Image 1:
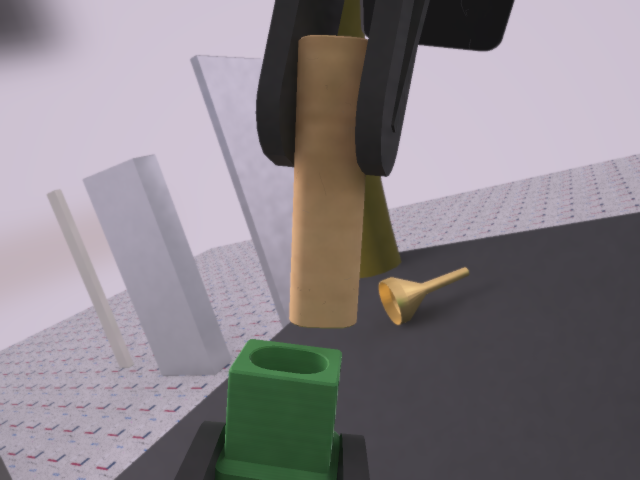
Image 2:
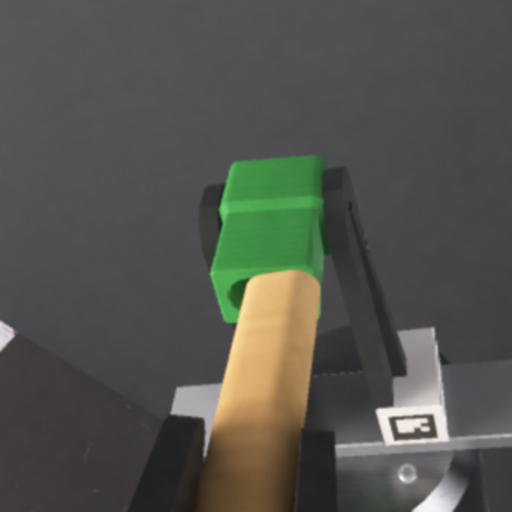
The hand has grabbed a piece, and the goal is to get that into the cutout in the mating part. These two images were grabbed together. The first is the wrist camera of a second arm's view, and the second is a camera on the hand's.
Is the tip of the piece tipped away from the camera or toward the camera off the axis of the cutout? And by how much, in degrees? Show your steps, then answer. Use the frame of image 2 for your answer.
Tip at [283, 288]
30 mm back along its center line: [255, 442]
If it were straight, that would be at [264, 441]
The difference has a component of 2.0 px away from the camera
At about 4.04 px/mm, that's 2.0 / 4.04 = 0.5 mm
Its rear end leans asin(0.5 / 30) = 1° that way, so its tip points toward the camera
Answer: Toward, 1°

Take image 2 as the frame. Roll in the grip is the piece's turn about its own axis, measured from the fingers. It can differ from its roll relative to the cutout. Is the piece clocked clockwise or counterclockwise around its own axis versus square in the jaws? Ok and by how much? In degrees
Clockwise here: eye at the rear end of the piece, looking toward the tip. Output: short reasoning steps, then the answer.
Across its tip, its midline runs from [249, 293] to [319, 282]
Square in the fingers, that would run from [246, 283] to [320, 293]
So it's rolled about 22° counterclockwise
Answer: Counterclockwise, 22°

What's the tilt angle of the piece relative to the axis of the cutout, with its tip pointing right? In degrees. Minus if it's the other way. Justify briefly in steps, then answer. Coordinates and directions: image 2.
Tip at [283, 288]
30 mm back along its center line: [255, 442]
If it were straight, that would be at [264, 441]
The difference has a component of 8.7 px left
At about 6.97 px/mm, that's 8.7 / 6.97 = 1.2 mm
Its rear end leans asin(1.2 / 30) = 2° that way, so its tip points right
Answer: 2

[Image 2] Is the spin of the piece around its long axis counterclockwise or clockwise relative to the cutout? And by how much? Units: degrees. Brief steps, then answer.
Across its tip, its midline runs from [249, 293] to [319, 282]
Matched to the cutout, that would run from [247, 289] to [320, 287]
So it's rolled about 10° counterclockwise
Answer: Counterclockwise, 10°

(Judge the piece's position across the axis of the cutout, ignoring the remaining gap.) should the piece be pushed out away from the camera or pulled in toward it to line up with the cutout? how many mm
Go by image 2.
pushed out away from the camera, 8.7 mm

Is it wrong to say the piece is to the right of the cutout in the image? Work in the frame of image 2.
No

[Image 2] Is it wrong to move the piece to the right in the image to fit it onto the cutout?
Yes
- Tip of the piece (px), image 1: [323, 320]
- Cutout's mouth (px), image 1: [289, 359]
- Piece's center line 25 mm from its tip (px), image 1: [328, 196]
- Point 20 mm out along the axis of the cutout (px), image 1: [297, 256]
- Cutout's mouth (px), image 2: [266, 296]
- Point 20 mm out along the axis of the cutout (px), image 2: [252, 384]
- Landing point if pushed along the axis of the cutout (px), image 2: [286, 266]
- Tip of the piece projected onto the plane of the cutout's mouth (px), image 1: [320, 346]
